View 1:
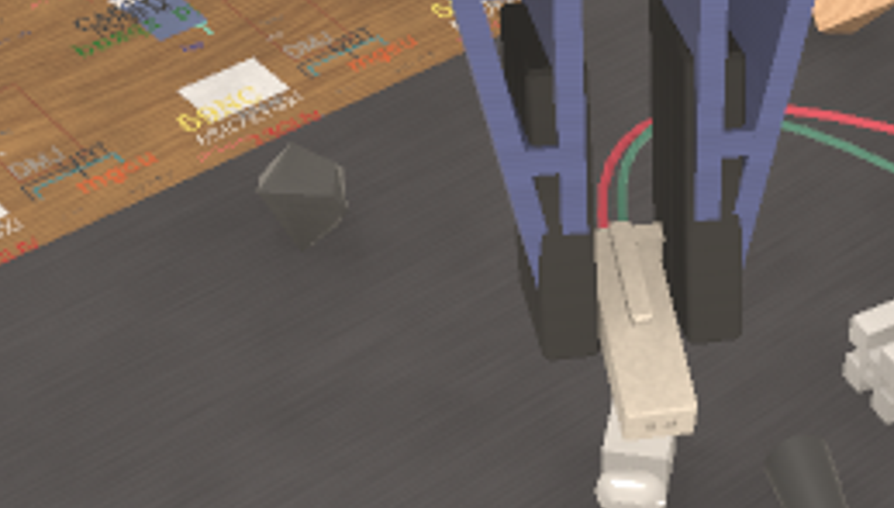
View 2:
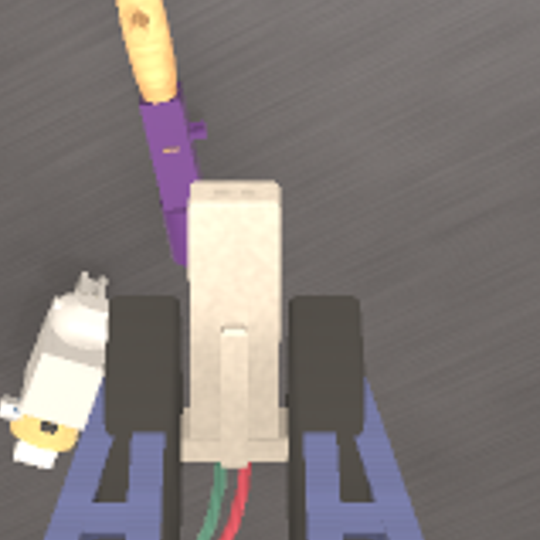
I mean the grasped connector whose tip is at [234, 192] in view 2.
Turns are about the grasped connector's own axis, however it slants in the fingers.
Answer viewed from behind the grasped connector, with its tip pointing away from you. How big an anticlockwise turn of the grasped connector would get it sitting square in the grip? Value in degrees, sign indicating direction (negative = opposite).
0
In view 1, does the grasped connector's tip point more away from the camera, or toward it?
Toward
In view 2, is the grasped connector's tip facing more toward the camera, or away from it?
Toward
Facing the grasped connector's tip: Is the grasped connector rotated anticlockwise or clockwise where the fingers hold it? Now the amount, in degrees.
0°
